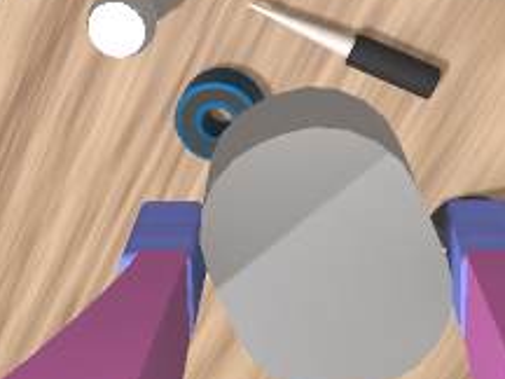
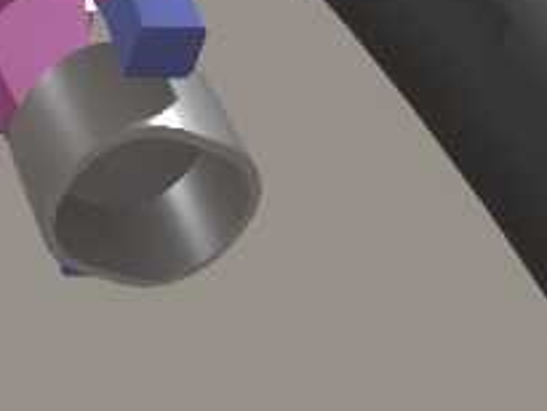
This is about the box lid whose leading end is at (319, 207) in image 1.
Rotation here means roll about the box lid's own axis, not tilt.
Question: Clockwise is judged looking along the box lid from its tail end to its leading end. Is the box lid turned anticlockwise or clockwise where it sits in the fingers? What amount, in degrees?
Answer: 21° anticlockwise
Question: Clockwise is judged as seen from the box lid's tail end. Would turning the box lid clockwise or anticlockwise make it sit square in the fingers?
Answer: clockwise
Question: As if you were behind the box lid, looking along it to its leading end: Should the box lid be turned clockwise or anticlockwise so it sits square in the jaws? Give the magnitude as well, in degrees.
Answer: 21° clockwise
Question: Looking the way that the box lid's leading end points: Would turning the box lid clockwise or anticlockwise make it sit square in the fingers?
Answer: clockwise
